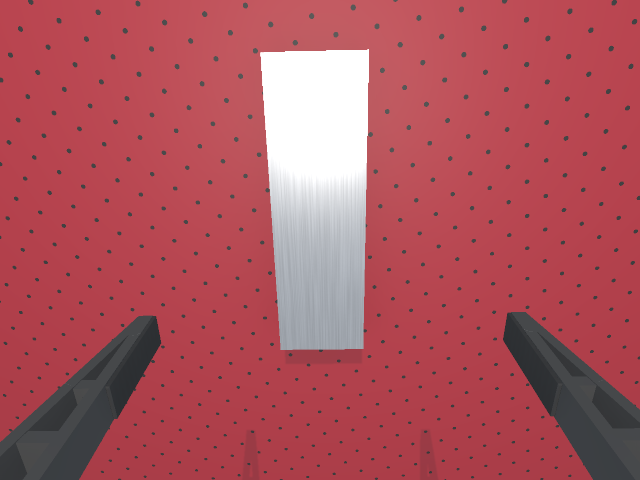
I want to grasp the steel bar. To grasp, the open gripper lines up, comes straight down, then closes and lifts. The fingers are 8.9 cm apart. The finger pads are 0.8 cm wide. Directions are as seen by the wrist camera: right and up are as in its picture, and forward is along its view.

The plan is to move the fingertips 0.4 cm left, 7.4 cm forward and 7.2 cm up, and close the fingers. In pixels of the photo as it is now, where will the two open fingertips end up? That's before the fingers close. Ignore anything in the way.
(213, 124) and (422, 120)

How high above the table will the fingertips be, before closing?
0.9 cm

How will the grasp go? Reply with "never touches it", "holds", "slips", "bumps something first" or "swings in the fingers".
swings in the fingers

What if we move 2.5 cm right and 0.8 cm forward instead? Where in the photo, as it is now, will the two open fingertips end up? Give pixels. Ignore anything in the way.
(258, 323) and (582, 320)

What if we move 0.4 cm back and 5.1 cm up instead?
(153, 130) and (511, 123)
